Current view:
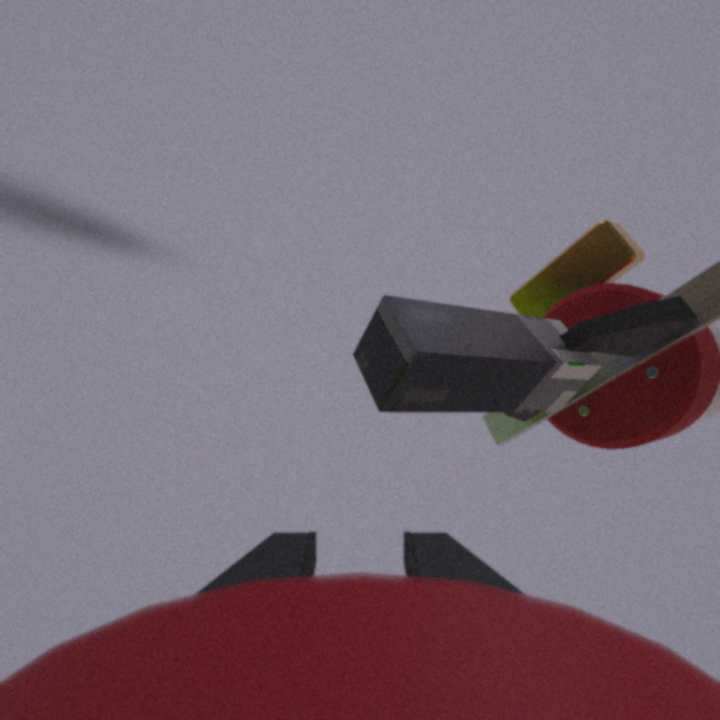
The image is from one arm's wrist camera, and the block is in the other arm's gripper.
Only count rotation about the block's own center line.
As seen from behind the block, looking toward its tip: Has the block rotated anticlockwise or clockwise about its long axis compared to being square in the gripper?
clockwise
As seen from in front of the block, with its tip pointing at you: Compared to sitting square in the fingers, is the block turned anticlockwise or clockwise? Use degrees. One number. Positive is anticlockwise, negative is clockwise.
11.7
